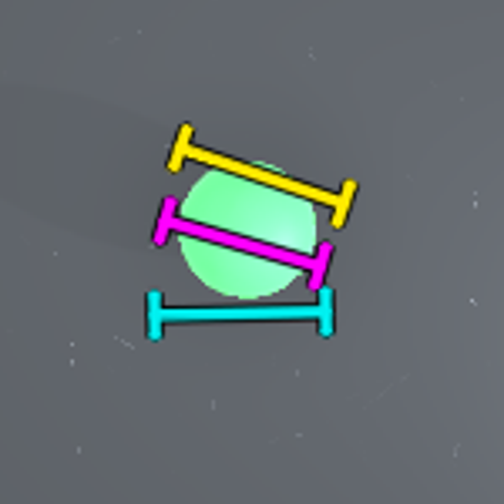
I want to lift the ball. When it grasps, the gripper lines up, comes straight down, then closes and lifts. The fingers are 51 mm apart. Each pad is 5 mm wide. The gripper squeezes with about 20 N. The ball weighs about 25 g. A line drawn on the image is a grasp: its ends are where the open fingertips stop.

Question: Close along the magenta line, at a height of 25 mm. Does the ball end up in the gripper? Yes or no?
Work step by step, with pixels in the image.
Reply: Open fingertips: [165, 220] and [320, 266]
Way in: clear.
The fingers overlap it by 18 mm from their tips.
Width at the pads: 41 mm
Once gripped, the pads press on it about 15° from head-on.
Weight: about 25 g
Center of mass: [247, 230], 4 mm horizontally from the middle of where it's gripped
The pads can hold that.
Answer: Yes
